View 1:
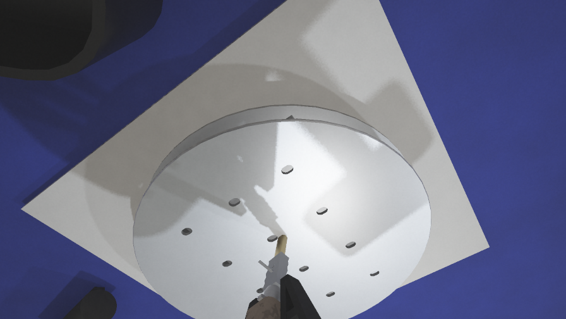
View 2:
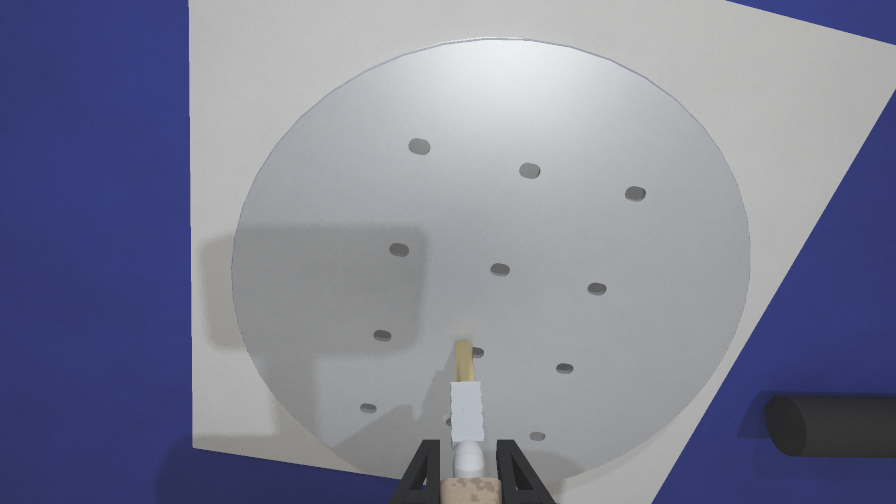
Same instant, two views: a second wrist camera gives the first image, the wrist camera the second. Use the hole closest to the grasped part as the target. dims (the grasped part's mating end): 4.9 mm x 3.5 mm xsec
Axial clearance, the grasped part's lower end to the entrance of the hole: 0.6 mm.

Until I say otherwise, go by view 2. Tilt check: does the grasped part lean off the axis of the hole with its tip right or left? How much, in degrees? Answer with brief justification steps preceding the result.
Tip at [463, 344]
30 mm back along its center line: [467, 443]
If it were straight, that would be at [467, 423]
The difference has a component of 1.7 px left
At about 4.32 px/mm, that's 1.7 / 4.32 = 0.4 mm
Its tail end leans asin(0.4 / 30) = 1° that way, so its tip points right
Answer: right, 1°
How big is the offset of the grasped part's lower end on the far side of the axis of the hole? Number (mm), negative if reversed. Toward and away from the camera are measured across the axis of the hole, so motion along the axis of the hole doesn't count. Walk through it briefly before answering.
View 2: tip at [463, 344], hole at [475, 352]
View 1: tip at [282, 238], hole at [272, 238]
Let g be the gap along the axis, d the offset away from view 2's camera, and s the offset to the right in view 2
s ≈ -3.2 mm
In view 2 it looks -2.5 mm out along the axis: 0.6 g + 0.8 d + 0.01 s = -2.5
In view 1 it looks 0.3 mm out along the axis: 0.72 g - 0.44 d + 0.53 s = 0.3
Solving: g = 0.6 mm, d = -3.5 mm
Answer: -3.5
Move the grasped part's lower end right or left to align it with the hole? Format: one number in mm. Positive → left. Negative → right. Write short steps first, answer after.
Tip at [463, 344], hole at [475, 352]
Gap along the axis ≈ 0.6 mm
Pushed straight in, it lands at [463, 343]
Its miss has a component of 11.1 px left
Scale that way ≈ 3.49 px/mm
Offset = 11.1 / 3.49 = 3.2 mm
Answer: -3.2
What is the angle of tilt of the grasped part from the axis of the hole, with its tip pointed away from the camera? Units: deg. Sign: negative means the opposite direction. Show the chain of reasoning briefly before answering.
If it were straight, the grasped part would be seen about 36° from end-on
It's seen about 50° from end-on
Its tail end leans 50 - 36 = 14° away from the camera, so its tip points towards the camera
Answer: -14
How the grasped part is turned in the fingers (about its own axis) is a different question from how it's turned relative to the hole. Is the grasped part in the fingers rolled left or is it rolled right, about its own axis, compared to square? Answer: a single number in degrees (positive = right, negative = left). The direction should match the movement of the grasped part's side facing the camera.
0
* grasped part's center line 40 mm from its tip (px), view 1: [269, 311]
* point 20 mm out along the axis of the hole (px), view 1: [274, 275]
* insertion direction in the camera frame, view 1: [-0.07, -0.52, 0.85]
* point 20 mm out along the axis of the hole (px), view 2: [479, 401]
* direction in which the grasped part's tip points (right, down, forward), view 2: [-0.01, -0.63, 0.78]
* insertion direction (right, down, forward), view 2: [0.00, -0.42, 0.91]
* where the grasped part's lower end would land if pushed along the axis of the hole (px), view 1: [282, 237]
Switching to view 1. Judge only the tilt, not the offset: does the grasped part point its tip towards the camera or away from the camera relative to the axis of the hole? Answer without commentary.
away
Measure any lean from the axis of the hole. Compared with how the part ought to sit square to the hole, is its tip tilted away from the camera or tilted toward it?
Away from the camera
